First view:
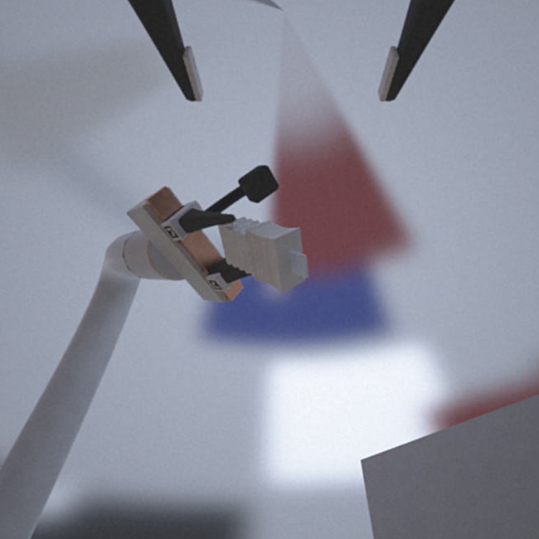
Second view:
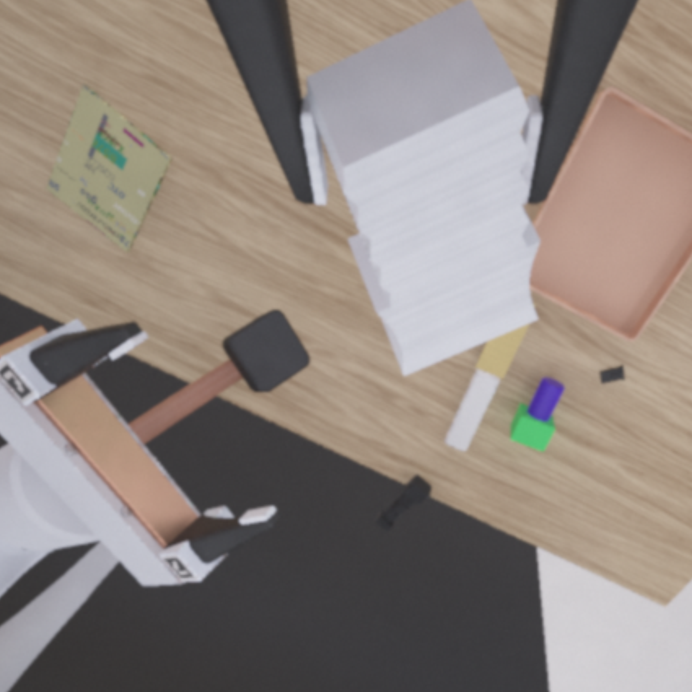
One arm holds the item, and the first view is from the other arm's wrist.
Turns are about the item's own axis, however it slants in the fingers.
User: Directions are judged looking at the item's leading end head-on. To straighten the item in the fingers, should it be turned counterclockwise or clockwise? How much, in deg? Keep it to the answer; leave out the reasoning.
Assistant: Counterclockwise, 20°

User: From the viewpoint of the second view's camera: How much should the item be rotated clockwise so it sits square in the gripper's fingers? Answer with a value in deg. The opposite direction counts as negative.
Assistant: 20
